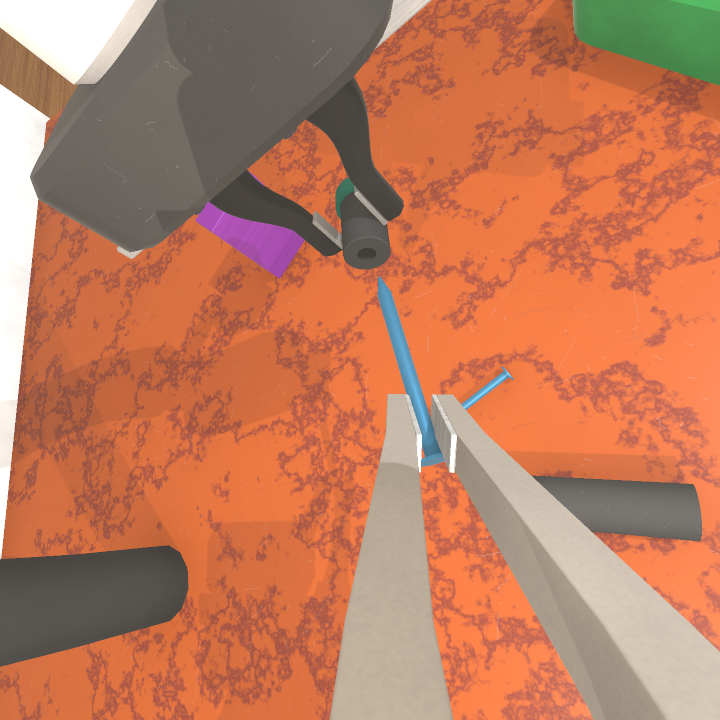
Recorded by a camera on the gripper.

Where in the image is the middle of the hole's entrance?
[366, 254]
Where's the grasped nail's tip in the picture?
[379, 276]
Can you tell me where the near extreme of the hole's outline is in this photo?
[366, 247]
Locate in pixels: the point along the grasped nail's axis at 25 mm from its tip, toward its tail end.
[399, 342]
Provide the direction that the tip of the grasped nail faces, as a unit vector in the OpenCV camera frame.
[-0.22, -0.89, 0.39]
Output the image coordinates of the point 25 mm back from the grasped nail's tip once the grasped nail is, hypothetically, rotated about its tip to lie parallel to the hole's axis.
[386, 340]
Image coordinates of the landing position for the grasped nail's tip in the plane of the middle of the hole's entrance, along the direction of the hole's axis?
[376, 253]
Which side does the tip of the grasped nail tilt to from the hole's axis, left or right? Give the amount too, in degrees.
9° left
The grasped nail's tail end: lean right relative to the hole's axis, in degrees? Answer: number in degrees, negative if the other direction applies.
9
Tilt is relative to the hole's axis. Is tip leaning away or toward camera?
toward
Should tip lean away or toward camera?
away
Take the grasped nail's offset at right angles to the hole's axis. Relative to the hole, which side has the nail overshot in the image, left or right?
Right
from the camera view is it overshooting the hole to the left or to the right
to the right
